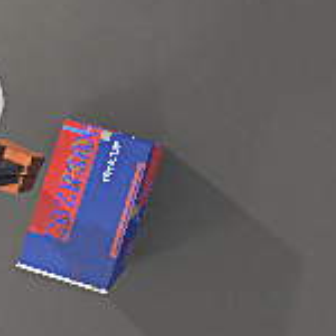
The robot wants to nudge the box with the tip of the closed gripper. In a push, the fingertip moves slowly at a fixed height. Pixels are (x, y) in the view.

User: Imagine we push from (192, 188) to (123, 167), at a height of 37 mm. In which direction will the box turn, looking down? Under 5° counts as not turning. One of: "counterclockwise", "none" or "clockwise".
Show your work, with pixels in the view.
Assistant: In the view, it goes mostly left.
The center of mass is at (98, 199).
The push's line passes above the center of mass.
Pushing left, above the center of mass, turns it counterclockwise.
Answer: counterclockwise
